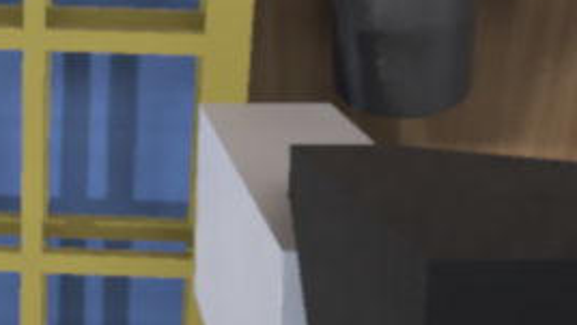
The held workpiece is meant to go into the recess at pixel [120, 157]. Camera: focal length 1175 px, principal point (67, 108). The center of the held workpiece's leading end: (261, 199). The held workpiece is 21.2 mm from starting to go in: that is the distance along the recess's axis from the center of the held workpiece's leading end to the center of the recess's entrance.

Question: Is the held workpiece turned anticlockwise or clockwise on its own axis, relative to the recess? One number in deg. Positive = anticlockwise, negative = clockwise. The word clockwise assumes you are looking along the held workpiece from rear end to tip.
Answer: 1

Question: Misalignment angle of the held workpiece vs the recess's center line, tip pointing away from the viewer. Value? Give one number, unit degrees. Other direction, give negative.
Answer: 5

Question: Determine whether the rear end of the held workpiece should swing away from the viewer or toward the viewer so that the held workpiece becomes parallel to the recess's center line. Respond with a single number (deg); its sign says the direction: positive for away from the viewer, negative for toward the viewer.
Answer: 5

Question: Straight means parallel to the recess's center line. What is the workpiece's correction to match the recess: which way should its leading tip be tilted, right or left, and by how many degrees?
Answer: Right, 4 degrees

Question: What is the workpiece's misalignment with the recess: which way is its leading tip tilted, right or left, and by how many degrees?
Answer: Left, 4 degrees
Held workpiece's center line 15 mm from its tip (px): (276, 225)
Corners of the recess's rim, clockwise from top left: (45, 50), (204, 55), (192, 259), (42, 253)
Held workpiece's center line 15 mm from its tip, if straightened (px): (271, 234)
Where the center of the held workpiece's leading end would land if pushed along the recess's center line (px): (248, 158)
